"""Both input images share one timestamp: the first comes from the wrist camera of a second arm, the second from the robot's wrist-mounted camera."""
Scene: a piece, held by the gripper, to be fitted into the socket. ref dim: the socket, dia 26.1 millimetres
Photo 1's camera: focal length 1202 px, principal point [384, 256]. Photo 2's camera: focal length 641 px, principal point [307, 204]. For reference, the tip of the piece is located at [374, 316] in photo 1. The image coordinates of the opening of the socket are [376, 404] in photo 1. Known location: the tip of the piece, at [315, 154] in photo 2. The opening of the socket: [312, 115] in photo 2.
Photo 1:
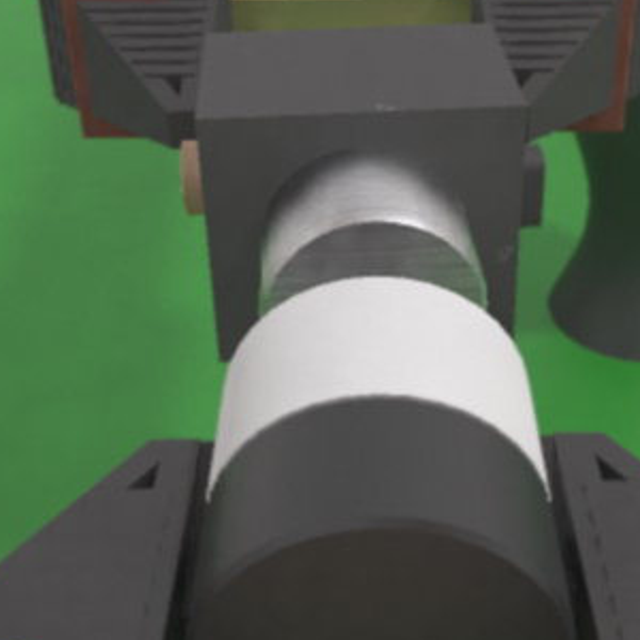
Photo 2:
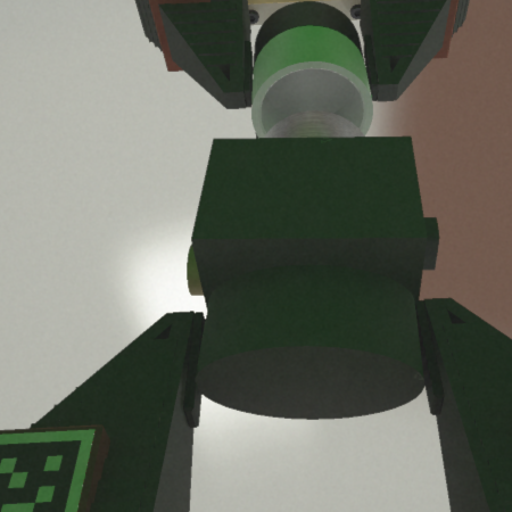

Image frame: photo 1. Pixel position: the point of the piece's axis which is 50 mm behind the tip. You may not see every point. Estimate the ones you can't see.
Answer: [350, 127]
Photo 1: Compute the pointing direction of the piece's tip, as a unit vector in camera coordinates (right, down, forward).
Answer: [0.08, 0.52, -0.85]
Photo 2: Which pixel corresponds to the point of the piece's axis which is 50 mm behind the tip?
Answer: [310, 329]
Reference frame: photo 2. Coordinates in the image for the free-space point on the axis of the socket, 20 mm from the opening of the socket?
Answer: [316, 165]
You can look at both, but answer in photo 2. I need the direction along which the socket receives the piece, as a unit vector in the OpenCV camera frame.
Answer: [-0.04, -0.68, 0.73]
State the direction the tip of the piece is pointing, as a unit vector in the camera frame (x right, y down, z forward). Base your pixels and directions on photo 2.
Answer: [0.03, -0.68, 0.74]
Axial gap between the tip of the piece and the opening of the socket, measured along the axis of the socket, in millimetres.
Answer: 16.0 mm
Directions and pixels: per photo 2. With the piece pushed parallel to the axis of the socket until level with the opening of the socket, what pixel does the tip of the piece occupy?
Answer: [312, 115]
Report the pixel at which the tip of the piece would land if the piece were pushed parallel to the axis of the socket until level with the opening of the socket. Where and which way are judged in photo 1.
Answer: [376, 405]
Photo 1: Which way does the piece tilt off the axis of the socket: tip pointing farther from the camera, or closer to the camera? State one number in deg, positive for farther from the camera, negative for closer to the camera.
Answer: -0.3
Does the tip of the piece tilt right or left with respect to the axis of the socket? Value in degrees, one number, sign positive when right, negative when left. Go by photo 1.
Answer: 3.7
